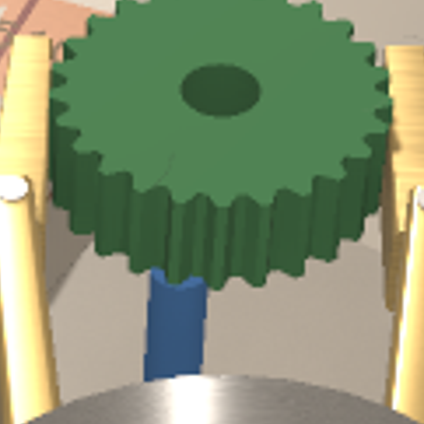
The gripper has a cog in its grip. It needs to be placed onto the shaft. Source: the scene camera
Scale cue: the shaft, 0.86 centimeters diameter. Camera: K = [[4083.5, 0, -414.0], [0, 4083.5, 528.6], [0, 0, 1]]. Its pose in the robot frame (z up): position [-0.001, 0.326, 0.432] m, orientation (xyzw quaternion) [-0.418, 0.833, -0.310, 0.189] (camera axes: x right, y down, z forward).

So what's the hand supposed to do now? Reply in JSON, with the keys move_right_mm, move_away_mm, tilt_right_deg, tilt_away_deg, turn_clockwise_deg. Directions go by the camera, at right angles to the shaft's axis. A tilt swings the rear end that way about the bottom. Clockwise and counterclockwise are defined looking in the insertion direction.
{"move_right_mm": -3.9, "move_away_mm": 2.8, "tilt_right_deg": 0, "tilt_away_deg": 0, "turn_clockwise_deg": 0}

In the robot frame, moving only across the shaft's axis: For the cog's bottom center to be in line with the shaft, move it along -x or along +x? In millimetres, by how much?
4.7 mm +x

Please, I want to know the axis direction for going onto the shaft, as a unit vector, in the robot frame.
[0.00, 0.00, -1.00]

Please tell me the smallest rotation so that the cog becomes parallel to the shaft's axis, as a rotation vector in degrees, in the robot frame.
[0, 0, 0]
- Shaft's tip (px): (179, 267)
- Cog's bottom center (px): (214, 173)
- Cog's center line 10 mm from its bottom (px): (218, 120)
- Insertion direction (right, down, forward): [0.06, 0.67, 0.74]
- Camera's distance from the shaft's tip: 60.1 cm
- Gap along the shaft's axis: 21.6 mm
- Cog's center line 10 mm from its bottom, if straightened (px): (218, 120)
